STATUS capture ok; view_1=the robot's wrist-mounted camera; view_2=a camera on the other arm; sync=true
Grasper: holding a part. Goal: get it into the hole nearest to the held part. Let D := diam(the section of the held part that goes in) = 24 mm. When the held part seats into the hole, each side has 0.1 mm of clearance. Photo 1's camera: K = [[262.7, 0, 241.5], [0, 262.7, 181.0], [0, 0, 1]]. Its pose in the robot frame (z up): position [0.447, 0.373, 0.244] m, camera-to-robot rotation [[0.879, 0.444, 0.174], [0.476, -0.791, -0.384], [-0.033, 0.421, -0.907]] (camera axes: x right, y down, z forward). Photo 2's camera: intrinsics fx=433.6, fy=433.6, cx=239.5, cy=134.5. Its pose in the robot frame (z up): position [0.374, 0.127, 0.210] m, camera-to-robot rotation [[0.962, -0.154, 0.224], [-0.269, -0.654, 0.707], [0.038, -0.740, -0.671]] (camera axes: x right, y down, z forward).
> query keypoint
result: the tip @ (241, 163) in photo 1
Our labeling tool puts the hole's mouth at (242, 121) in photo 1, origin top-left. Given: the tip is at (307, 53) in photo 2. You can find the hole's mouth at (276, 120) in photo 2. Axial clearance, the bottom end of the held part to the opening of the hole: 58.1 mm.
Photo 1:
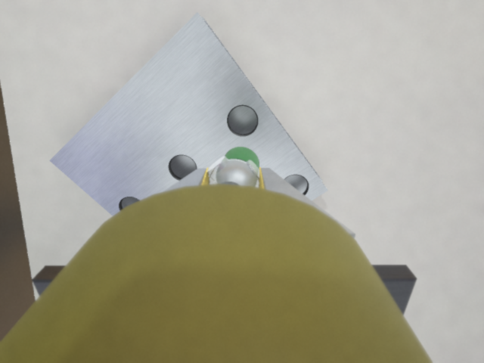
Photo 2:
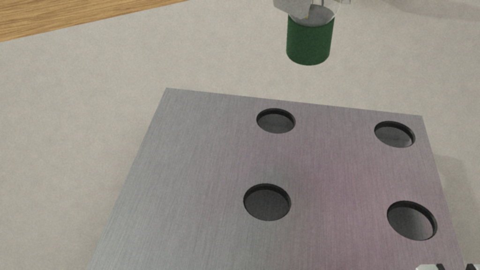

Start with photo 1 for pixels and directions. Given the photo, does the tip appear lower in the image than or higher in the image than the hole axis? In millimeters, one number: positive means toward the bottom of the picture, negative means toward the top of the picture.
+15.5
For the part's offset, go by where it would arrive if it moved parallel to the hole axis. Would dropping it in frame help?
No
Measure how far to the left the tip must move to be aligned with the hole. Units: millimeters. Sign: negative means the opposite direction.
+1.0
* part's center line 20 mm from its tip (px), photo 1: (237, 175)
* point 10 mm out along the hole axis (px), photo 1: (242, 123)
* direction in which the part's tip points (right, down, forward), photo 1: [0.12, -0.41, 0.90]
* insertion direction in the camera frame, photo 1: [0.03, -0.42, 0.91]
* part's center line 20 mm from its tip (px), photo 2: (310, 21)
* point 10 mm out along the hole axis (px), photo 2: (277, 108)
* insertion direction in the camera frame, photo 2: [-0.04, 0.74, 0.67]
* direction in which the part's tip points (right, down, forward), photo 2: [0.03, 0.70, 0.71]
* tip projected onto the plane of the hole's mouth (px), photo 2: (294, 131)
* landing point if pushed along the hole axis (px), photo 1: (243, 139)
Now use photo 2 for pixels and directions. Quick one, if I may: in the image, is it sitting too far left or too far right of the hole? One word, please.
right
